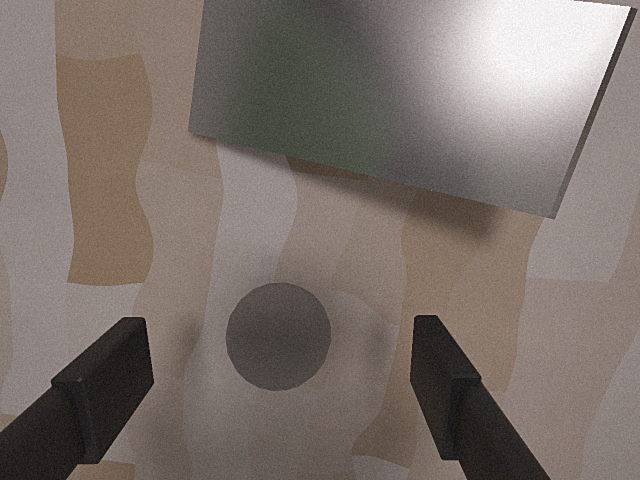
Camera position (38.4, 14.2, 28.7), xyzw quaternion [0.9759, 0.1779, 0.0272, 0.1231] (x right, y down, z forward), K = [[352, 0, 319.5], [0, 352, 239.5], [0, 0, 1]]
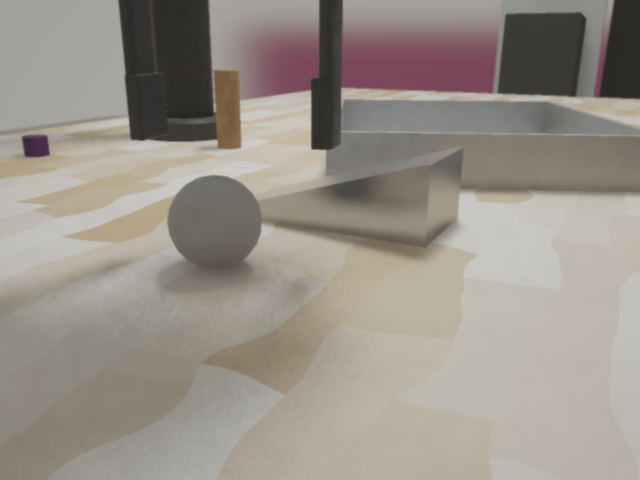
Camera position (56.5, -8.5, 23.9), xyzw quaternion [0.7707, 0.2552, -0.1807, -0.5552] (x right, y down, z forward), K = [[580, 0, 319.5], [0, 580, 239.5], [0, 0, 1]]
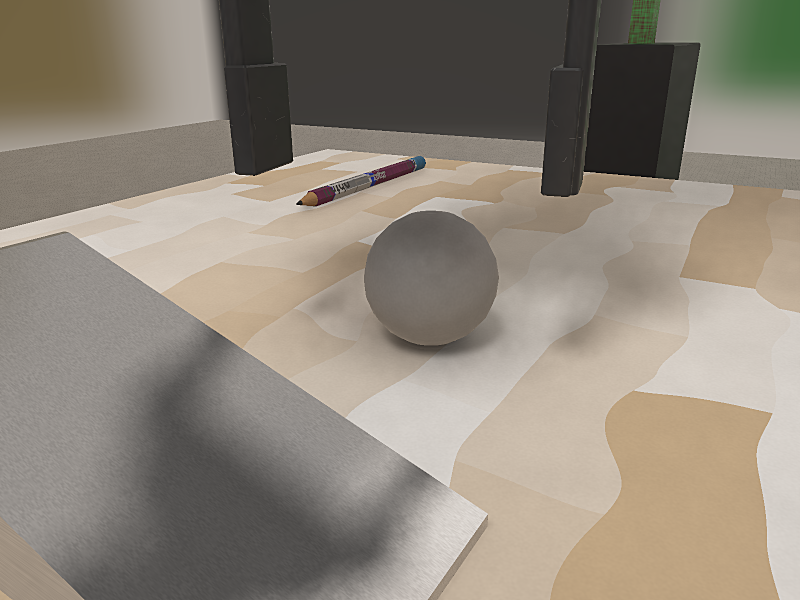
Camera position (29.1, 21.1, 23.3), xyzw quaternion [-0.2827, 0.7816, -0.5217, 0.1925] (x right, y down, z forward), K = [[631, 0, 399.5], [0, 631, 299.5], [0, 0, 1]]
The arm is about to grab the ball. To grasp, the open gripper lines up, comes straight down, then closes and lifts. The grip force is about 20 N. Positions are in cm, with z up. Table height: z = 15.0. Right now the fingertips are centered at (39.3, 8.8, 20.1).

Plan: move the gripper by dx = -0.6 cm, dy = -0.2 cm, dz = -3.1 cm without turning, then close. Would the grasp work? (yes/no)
yes
